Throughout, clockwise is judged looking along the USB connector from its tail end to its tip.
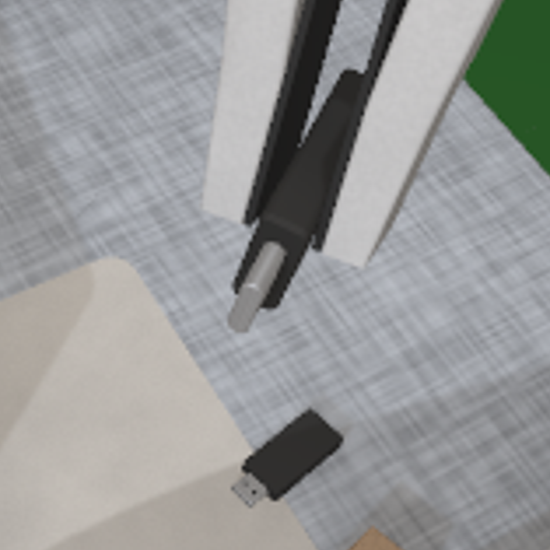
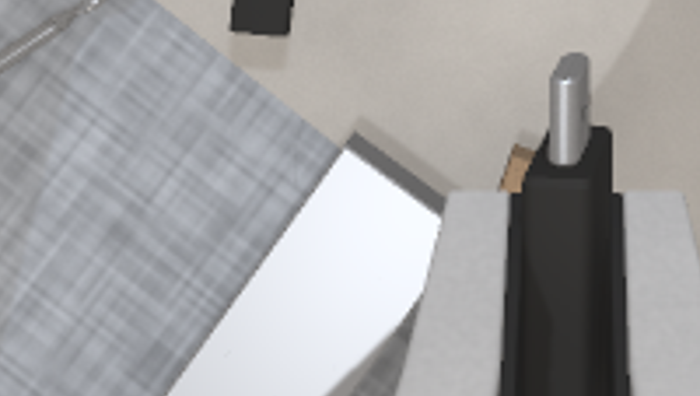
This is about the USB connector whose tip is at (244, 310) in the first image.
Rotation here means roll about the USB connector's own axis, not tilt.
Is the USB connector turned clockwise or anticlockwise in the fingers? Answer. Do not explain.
anticlockwise
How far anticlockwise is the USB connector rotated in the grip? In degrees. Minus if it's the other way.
9
